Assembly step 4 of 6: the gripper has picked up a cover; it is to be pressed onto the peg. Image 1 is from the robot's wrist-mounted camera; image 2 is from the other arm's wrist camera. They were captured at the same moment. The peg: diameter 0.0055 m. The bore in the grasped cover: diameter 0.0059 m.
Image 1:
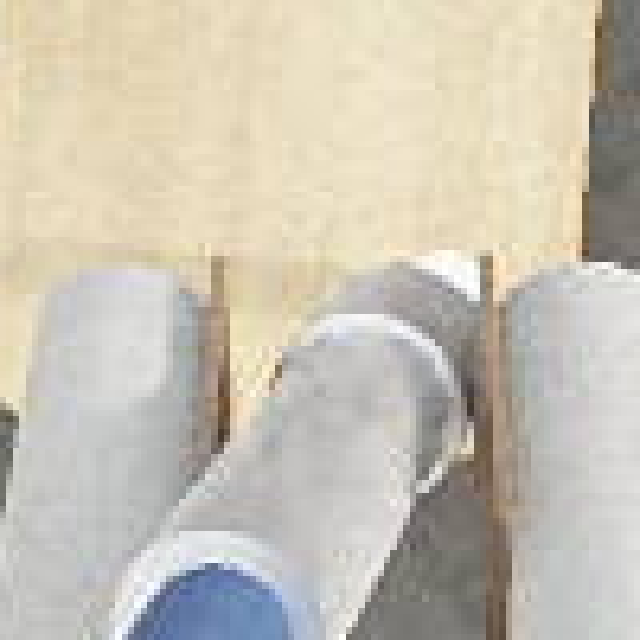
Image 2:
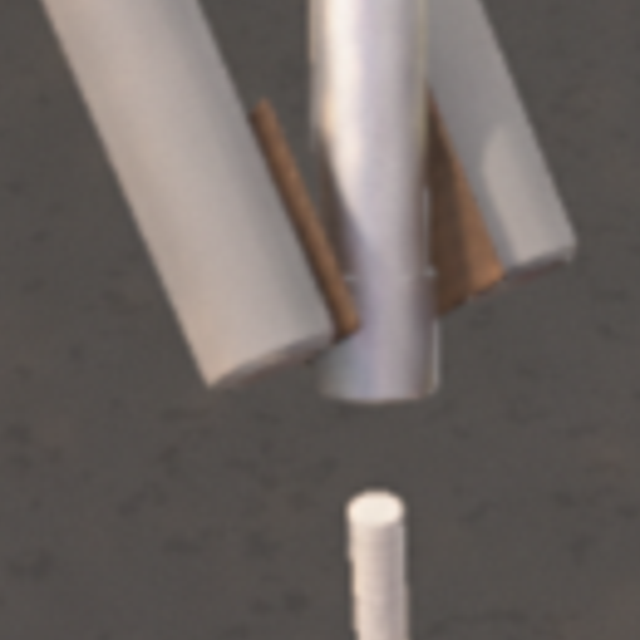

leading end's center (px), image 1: (403, 352)
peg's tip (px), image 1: (447, 286)
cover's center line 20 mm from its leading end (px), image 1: (339, 450)
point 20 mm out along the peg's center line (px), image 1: (459, 277)
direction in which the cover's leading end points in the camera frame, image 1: [0.20, -0.24, 0.95]
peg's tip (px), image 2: (375, 509)
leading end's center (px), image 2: (374, 389)
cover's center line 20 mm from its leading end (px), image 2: (371, 195)
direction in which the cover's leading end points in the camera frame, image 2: [-0.02, 0.94, 0.33]
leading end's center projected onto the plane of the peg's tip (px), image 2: (379, 475)
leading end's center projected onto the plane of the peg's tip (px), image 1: (399, 352)
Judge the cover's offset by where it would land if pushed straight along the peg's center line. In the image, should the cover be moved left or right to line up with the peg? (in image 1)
Right
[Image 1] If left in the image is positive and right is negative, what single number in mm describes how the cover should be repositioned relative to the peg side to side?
-3.6 mm
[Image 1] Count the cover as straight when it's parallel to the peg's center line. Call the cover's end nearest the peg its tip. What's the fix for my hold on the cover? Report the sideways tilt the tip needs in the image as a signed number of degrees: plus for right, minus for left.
-13°
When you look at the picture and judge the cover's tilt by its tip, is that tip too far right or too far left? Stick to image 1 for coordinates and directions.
The tip is too far right.
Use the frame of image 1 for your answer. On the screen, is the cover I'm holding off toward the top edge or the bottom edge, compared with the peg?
bottom
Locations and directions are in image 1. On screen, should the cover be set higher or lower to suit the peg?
higher
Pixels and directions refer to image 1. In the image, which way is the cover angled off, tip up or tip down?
Tip up
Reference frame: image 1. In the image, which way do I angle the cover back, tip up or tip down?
Tip down
